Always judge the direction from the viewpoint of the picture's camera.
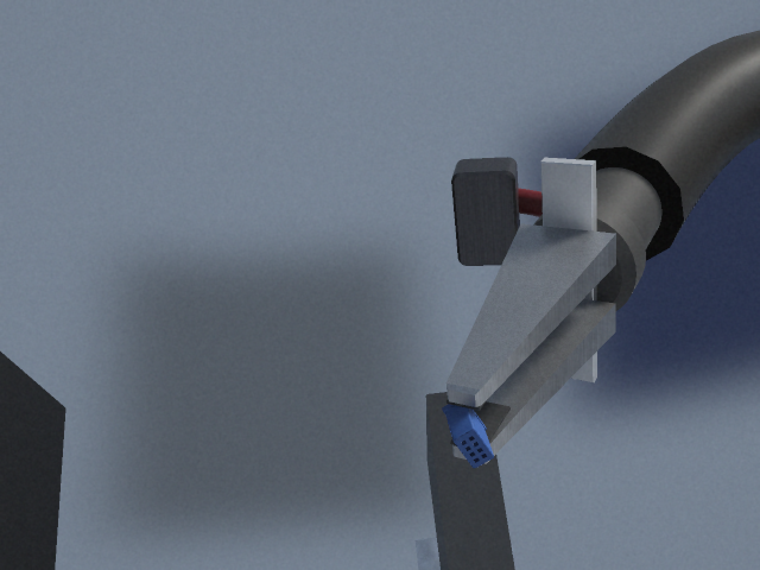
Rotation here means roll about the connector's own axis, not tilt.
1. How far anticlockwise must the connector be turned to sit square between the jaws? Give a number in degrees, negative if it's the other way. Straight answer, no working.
-24.9

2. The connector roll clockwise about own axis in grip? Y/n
No
